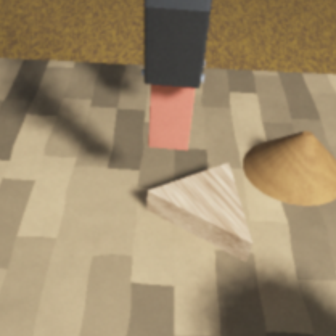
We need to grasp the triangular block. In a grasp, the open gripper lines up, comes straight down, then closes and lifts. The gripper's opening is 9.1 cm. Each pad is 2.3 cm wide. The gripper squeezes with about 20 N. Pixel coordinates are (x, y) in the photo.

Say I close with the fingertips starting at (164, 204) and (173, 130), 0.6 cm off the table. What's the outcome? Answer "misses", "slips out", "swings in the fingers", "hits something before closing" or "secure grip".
hits something before closing
